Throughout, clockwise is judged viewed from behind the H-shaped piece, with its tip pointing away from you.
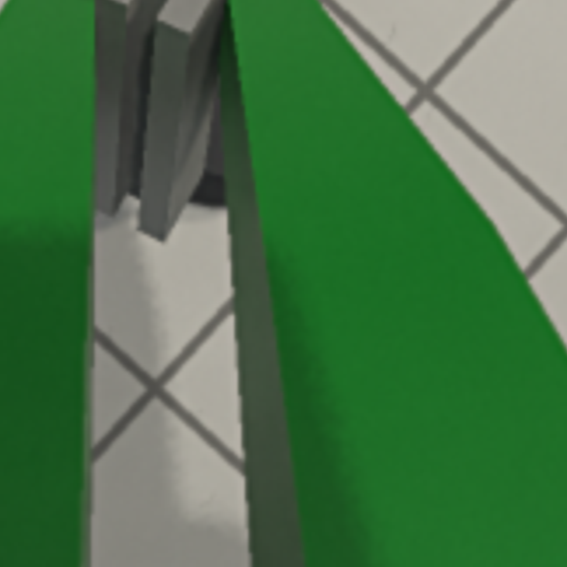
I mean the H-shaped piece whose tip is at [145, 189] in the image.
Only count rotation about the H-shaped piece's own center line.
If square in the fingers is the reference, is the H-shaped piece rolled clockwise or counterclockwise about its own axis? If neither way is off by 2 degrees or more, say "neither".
Clockwise
